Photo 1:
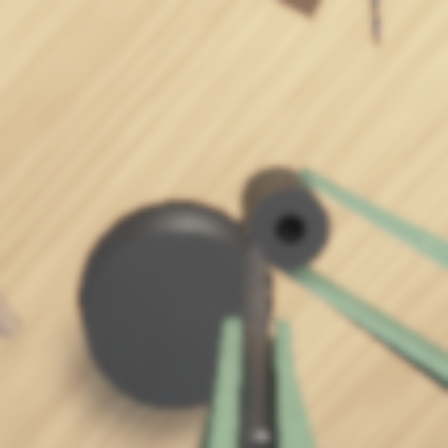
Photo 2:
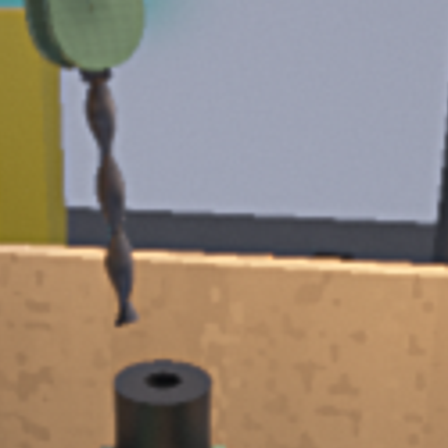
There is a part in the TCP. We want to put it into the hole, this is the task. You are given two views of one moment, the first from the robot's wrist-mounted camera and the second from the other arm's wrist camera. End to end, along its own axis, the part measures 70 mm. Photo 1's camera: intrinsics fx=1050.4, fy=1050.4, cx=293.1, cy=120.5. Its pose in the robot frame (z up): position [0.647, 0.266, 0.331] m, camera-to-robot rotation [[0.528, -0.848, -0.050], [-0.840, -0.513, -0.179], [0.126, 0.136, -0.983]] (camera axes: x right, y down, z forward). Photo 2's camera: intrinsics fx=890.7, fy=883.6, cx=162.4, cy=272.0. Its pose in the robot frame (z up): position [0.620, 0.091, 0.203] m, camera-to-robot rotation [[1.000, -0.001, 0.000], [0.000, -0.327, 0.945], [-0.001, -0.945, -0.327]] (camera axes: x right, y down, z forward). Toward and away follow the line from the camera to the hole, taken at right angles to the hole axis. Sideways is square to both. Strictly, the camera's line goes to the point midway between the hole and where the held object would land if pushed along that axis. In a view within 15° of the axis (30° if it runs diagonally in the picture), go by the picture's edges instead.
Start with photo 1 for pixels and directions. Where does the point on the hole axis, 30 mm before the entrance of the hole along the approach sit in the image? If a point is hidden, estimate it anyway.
(314, 274)
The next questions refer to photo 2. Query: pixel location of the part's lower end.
(126, 322)
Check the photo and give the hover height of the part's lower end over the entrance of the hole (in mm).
8.3
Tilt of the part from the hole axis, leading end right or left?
Right
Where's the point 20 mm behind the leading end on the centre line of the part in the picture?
(112, 203)
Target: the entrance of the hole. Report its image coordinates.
(162, 380)
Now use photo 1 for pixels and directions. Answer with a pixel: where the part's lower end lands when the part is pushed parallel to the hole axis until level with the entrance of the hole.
(254, 244)
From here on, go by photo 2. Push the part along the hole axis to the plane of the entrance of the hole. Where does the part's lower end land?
(127, 368)
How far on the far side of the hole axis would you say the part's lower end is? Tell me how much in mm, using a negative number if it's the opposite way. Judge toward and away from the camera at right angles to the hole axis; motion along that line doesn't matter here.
4.5
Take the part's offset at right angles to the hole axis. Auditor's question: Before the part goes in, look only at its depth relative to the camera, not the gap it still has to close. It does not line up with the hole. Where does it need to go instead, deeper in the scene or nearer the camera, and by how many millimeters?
Nearer the camera, 4.5 mm
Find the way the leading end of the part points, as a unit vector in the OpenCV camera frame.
[0.10, 0.95, 0.28]
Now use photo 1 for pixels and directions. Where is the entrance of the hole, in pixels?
(290, 229)
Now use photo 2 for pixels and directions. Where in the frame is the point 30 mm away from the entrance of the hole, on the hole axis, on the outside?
(162, 200)
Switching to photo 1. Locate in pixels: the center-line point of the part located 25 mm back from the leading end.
(258, 307)
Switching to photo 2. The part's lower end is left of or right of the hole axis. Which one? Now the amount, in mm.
5.7 mm left
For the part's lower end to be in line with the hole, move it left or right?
Right
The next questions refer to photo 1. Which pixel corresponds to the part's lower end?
(258, 255)
